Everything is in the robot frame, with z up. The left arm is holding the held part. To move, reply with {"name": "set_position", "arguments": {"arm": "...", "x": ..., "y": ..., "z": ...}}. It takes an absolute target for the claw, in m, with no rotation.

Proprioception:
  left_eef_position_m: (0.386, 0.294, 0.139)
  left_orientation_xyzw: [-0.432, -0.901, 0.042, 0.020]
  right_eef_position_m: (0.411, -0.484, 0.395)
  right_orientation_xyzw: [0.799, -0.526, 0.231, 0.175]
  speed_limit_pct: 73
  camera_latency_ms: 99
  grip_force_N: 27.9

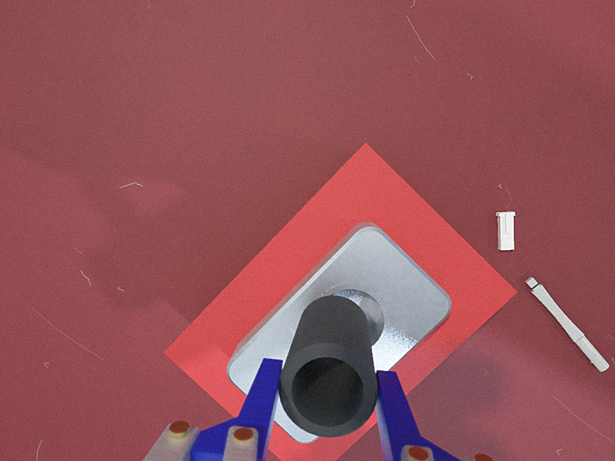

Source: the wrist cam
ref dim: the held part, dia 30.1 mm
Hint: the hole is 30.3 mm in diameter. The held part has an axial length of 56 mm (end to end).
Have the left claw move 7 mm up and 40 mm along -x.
{"name": "set_position", "arguments": {"arm": "left", "x": 0.346, "y": 0.294, "z": 0.146}}
